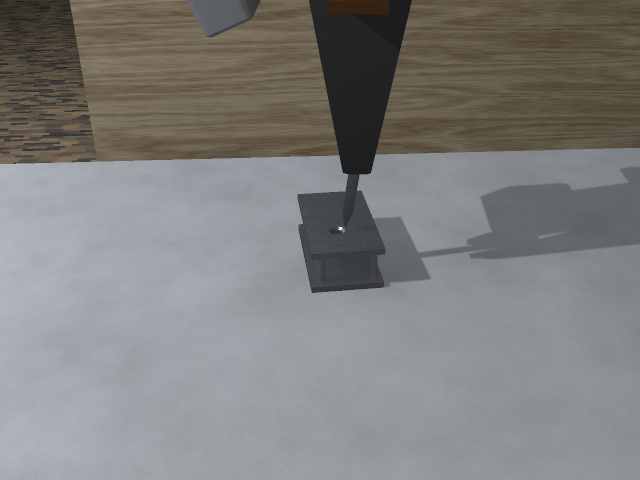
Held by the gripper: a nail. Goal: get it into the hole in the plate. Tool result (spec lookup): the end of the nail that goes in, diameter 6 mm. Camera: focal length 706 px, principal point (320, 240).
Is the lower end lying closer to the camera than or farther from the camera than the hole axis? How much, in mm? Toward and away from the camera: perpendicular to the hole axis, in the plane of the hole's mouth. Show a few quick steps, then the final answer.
Lower end at (345, 226), hole at (336, 230)
Gap along the axis ≈ 2.9 mm
Pushed straight in, it lands at (345, 230)
Its miss has a component of 0.2 px closer to the camera
Scale that way ≈ 0.87 px/mm
Offset = 0.2 / 0.87 = 0.2 mm
Final answer: 0.2 mm closer
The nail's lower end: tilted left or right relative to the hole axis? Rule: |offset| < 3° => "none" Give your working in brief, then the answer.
Lower end at (345, 226)
30 mm back along its center line: (353, 179)
If it were straight, that would be at (345, 176)
The difference has a component of 7.3 px right
At about 1.89 px/mm, that's 7.3 / 1.89 = 3.9 mm
Its tail end leans asin(3.9 / 30) = 7° that way, so its lower end points left
Final answer: left
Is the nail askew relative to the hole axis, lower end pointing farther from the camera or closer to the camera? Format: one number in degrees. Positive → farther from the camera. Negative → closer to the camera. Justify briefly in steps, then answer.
If it were straight, the nail would be seen about 62° from end-on
It's seen about 57° from end-on
Its tail end leans 62 - 57 = 5° closer to the camera, so its lower end points farther from the camera
Final answer: 5
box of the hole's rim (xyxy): [331, 227, 342, 233]
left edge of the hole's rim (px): (331, 230)
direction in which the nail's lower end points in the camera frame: [-0.12, 0.81, 0.57]
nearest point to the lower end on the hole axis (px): (336, 225)
